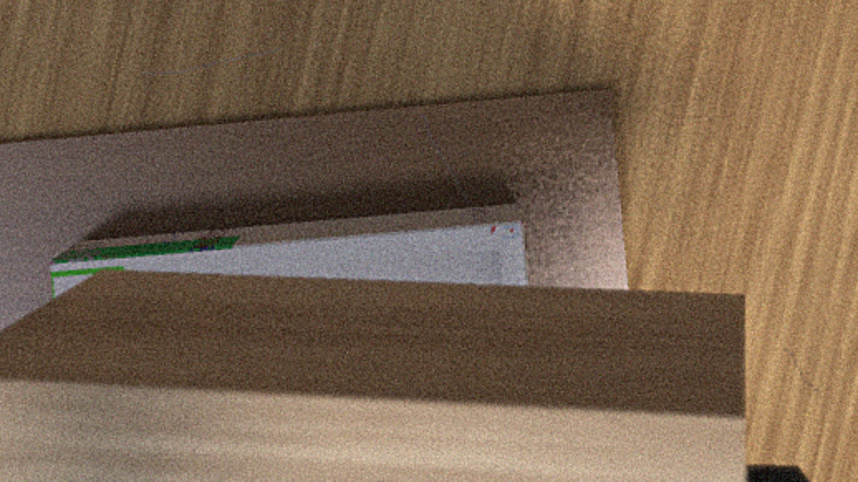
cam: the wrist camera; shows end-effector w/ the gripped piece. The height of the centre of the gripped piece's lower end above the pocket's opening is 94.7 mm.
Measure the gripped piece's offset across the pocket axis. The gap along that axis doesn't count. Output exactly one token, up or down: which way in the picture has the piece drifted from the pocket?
up
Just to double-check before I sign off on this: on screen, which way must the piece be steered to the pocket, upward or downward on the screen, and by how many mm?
Downward, 14.7 mm
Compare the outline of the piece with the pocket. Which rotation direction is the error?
Clockwise
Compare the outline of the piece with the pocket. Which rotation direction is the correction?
Counterclockwise
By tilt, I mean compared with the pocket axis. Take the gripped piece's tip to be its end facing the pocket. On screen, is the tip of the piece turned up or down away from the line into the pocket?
up
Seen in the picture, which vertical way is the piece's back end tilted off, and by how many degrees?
Down, 3°
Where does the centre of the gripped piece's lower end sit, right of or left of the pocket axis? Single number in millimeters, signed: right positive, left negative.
19.0
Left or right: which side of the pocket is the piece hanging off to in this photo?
right
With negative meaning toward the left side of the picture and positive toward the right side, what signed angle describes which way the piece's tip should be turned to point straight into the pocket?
-9°
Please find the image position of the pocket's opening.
(294, 352)
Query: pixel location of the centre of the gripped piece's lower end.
(412, 403)
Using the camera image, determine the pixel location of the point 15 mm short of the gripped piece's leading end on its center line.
(380, 454)
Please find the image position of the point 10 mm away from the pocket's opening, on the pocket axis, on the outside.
(288, 366)
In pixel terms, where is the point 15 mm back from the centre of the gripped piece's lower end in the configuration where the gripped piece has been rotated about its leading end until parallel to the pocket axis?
(408, 445)
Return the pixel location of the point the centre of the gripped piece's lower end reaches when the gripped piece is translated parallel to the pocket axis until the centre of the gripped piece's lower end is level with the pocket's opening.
(429, 249)
